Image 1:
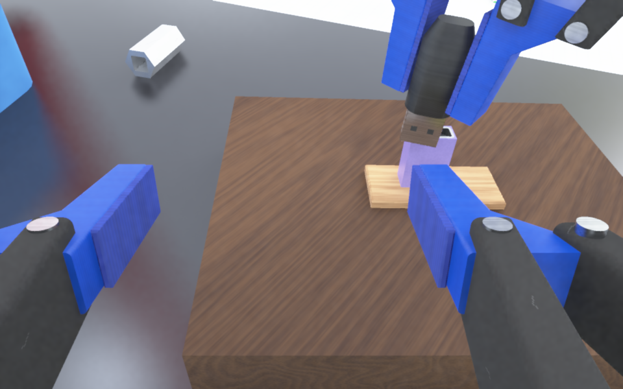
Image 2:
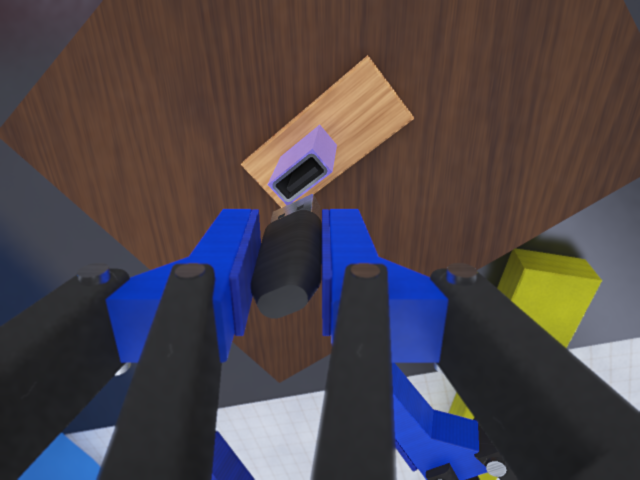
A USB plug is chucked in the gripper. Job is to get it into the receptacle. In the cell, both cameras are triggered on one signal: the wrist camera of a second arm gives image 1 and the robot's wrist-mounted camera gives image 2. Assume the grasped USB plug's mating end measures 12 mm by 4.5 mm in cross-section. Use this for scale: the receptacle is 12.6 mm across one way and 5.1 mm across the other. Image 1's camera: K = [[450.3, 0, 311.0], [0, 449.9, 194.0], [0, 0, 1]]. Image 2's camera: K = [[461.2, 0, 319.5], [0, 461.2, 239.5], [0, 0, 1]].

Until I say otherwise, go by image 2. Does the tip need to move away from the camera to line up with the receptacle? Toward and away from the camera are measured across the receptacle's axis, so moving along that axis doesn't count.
No
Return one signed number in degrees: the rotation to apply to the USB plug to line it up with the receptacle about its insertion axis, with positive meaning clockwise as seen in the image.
-13
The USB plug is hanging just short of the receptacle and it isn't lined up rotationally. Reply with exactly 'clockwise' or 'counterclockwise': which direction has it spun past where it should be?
clockwise
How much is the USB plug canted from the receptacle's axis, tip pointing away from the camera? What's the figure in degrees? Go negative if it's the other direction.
2
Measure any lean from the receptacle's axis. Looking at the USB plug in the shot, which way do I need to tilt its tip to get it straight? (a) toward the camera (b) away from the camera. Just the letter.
a
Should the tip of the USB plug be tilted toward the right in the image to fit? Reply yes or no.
yes
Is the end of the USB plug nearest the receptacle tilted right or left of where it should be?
left
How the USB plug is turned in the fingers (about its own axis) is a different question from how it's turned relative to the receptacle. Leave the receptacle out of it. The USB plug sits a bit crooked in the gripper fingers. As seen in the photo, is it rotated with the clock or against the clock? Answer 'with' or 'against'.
against
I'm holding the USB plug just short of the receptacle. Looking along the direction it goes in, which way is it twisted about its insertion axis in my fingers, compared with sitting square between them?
Counterclockwise
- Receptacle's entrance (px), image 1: (431, 132)
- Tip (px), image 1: (417, 140)
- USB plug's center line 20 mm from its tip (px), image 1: (435, 86)
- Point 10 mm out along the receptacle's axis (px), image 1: (438, 106)
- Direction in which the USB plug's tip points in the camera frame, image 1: [-0.09, 0.72, 0.69]
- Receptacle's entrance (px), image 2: (299, 178)
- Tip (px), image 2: (296, 209)
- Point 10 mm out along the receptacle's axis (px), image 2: (294, 194)
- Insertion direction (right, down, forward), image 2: [0.08, -0.49, 0.87]
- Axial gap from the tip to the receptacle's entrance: 0.5 mm
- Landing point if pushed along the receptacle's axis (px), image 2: (296, 208)
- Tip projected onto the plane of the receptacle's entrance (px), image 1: (417, 141)
